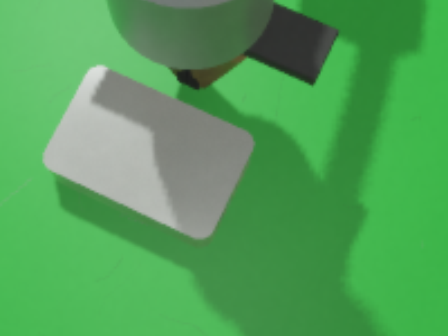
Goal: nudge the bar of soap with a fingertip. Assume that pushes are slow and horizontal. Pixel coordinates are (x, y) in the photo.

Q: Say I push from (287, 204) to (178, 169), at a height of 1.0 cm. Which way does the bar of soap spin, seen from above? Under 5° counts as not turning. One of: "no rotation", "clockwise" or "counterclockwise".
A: no rotation
